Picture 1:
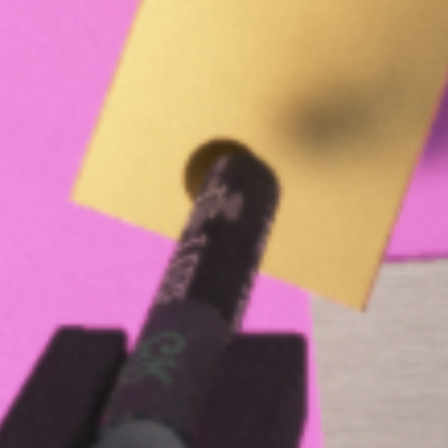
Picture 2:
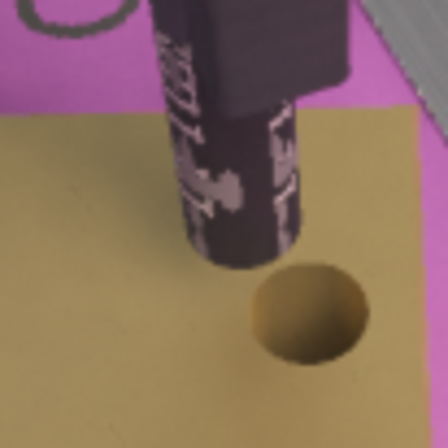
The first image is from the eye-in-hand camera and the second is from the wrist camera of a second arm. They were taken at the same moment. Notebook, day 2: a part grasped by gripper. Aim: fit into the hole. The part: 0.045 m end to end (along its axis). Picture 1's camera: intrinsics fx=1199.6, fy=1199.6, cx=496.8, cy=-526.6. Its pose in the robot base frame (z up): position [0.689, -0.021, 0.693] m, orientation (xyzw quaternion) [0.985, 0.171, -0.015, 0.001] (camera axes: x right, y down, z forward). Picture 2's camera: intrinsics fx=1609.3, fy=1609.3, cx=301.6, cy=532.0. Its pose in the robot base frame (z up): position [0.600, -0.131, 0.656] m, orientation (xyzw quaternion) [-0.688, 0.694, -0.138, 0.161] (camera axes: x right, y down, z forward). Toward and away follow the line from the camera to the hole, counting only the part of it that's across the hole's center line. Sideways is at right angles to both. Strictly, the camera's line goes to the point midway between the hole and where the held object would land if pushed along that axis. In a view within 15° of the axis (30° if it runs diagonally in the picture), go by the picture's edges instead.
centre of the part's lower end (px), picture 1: [241, 191]
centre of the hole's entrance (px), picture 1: [223, 178]
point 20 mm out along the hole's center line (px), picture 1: [181, 272]
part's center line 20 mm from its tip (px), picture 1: [203, 295]
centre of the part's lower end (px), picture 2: [243, 224]
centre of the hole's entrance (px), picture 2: [308, 312]
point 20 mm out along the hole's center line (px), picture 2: [301, 184]
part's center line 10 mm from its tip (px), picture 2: [235, 152]
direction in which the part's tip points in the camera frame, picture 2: [0.03, 0.43, 0.90]
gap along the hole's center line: 9.8 mm
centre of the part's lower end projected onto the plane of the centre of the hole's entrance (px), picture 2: [250, 284]
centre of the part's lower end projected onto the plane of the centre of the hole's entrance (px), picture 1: [258, 149]

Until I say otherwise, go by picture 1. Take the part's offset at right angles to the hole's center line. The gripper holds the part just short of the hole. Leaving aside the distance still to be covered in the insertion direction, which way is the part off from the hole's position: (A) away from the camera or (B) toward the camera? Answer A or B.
B

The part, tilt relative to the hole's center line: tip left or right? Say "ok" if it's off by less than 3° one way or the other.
ok

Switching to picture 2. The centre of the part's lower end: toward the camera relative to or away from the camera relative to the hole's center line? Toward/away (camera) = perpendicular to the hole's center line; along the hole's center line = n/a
away

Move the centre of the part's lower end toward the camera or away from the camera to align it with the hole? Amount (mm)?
3.7 mm toward

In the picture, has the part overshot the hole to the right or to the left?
It has overshot to the left.

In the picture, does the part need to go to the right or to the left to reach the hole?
It needs to go to the right.
